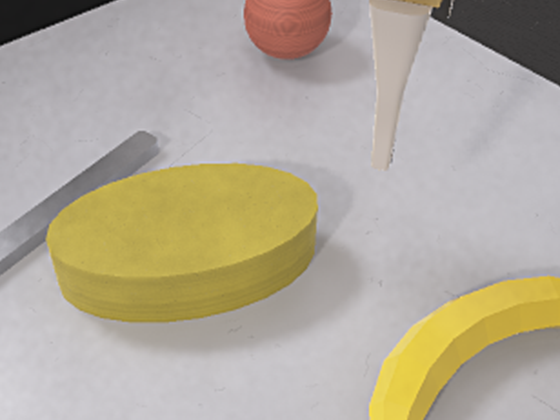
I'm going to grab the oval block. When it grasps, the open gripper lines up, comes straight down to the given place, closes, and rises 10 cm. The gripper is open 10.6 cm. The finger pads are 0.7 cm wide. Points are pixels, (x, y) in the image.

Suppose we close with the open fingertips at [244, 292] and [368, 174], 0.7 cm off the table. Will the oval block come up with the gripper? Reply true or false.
false
